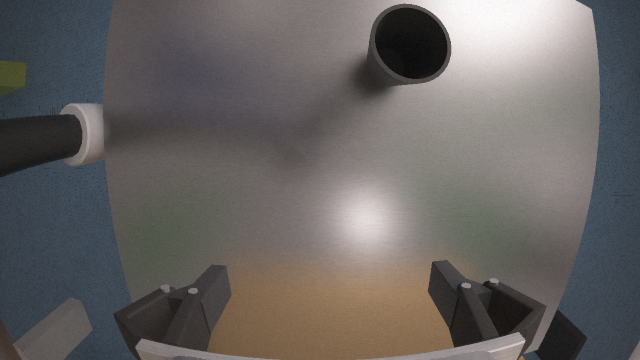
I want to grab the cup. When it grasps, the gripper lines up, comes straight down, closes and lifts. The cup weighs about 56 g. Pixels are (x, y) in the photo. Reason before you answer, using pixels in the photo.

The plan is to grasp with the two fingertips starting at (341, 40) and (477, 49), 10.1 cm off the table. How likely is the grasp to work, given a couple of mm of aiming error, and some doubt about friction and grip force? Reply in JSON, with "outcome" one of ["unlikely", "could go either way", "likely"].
Way in: clear.
Between the pads: nothing. They close 0.4 cm short of it.
Answer: {"outcome": "unlikely"}
